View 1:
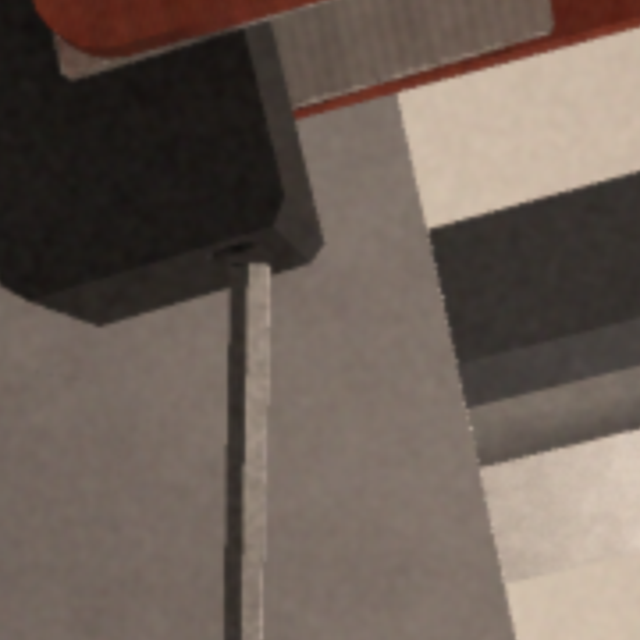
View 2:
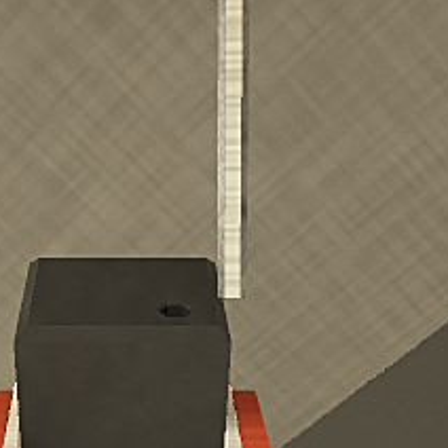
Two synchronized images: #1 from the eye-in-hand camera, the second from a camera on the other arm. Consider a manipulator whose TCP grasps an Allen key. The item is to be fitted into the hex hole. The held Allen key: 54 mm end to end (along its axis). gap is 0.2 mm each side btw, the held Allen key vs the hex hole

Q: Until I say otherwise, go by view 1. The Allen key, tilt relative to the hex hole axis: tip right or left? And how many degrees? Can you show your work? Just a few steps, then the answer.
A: Tip at [250, 264]
20 mm back along its center line: [245, 531]
If it were straight, that would be at [314, 523]
The difference has a component of 69.7 px left
At about 12.86 px/mm, that's 69.7 / 12.86 = 5.4 mm
Its rear end leans asin(5.4 / 20) = 16° that way, so its tip points right
Answer: Right, 16°
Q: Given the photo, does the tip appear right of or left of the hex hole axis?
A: Right
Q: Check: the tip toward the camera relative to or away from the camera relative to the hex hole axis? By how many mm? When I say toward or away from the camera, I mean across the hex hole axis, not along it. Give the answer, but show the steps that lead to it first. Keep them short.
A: View 1: tip at [250, 264], hex hole at [231, 250]
View 2: tip at [232, 297], hex hole at [175, 309]
Let g be the gap along the axis, d the offset away from view 1's camera, and s the offset to the right in view 1
s ≈ 1.1 mm
In view 1 it looks 1.3 mm out along the axis: 0.99 g + 0.17 d = 1.3
In view 2 it looks 6.7 mm across the axis (right is positive): -1.0 d - 0.07 s = 6.7
Solving: g = 2.5 mm, d = -6.8 mm
Answer: Toward, 6.8 mm
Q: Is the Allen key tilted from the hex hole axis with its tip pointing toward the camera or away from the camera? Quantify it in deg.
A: Toward, 4°
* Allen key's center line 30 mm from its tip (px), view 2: [233, 31]
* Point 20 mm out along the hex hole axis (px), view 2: [180, 149]
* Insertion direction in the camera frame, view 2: [0.00, 0.85, 0.53]
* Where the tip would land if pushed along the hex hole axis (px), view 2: [230, 316]
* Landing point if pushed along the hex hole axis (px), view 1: [242, 231]
